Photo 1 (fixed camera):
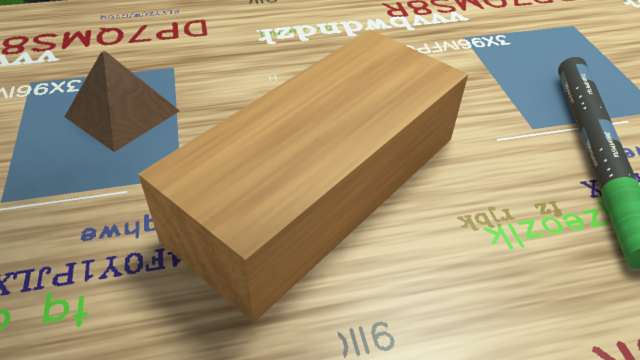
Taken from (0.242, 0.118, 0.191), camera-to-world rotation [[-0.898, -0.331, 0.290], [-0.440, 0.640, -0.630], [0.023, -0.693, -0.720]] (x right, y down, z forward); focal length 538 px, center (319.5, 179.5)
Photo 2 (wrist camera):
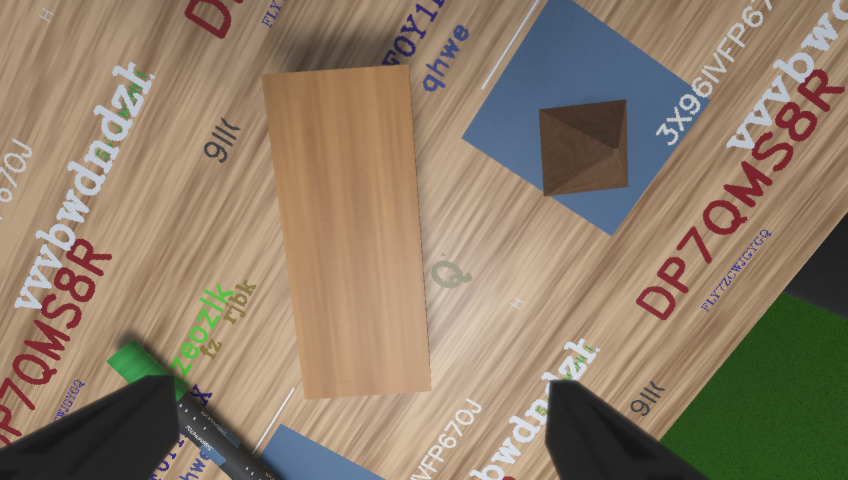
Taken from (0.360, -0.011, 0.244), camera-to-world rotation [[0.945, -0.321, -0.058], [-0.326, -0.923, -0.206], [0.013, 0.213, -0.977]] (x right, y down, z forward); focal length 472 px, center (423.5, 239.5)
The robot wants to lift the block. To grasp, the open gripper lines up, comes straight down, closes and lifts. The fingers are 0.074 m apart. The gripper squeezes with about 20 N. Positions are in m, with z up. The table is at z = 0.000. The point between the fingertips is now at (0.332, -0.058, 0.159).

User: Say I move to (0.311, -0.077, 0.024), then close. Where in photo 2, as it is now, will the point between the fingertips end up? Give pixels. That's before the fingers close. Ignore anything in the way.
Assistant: (366, 300)

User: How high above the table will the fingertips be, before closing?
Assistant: 0.024 m

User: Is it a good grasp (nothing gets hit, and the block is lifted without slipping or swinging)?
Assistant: Yes.
